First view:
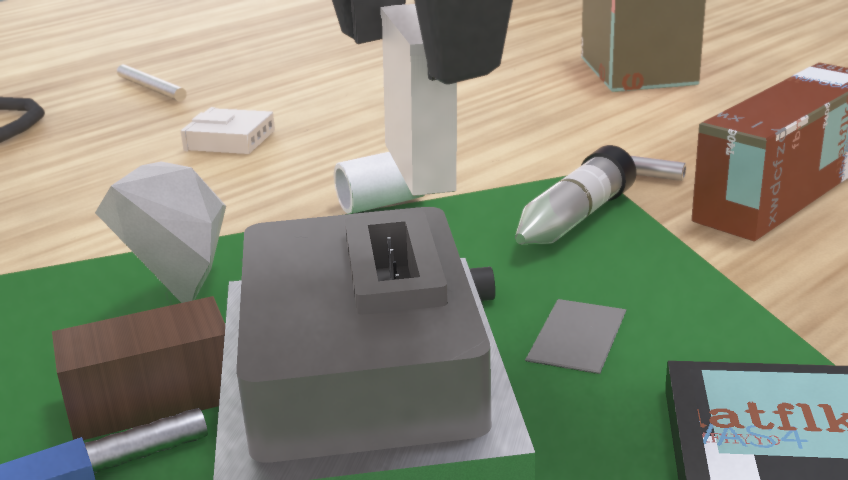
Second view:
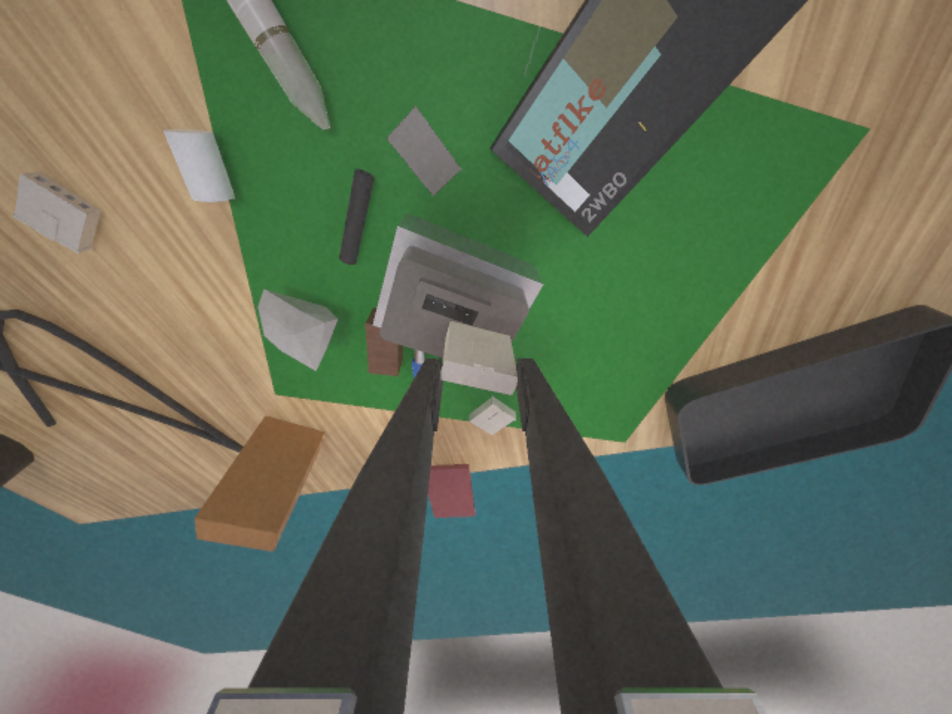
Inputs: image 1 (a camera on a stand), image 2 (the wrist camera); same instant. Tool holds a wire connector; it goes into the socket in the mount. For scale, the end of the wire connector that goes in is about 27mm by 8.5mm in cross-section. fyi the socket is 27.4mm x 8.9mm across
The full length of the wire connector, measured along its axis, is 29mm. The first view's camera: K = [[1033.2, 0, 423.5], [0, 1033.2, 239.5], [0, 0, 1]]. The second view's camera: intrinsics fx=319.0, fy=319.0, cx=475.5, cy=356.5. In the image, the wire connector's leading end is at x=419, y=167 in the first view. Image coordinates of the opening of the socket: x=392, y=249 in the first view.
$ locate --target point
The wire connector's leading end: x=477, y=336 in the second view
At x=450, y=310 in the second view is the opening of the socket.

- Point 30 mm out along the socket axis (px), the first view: x=384, y=121
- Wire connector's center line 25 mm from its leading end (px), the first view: x=417, y=45
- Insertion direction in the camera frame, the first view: [0.05, 0.89, 0.45]
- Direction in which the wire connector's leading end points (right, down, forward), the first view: [0.01, 0.89, 0.45]
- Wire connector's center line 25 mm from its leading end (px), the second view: x=479, y=371
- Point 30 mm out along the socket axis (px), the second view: x=446, y=344
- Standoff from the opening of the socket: 24.2 mm
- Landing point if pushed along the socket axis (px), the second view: x=477, y=309
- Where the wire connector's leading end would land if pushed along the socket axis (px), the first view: x=424, y=273
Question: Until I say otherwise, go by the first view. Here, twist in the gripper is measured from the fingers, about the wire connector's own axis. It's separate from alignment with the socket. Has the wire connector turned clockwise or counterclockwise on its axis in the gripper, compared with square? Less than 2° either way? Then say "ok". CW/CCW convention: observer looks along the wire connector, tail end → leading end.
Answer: Clockwise
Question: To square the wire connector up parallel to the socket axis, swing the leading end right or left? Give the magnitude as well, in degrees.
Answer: Right, 2°
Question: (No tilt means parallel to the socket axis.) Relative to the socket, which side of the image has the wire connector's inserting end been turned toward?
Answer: Left
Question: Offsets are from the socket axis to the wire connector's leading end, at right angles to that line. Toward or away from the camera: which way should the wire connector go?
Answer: Away from the camera
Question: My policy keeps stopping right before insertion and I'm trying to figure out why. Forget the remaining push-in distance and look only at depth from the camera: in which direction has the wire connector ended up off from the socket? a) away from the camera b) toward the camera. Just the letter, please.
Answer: b
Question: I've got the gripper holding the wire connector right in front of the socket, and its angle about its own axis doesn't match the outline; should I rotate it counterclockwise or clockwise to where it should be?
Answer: Rotate it 5° clockwise.
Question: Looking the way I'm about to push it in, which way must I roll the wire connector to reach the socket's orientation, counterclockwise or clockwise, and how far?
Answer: Clockwise, 5°.
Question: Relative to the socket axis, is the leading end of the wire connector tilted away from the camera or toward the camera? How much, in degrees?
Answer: 0°
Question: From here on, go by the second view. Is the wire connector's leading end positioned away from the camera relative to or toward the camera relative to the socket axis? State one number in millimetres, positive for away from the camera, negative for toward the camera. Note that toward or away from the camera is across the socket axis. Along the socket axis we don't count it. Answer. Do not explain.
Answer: -1.3
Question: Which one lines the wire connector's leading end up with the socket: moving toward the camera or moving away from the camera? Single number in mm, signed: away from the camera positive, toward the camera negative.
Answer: +1.3
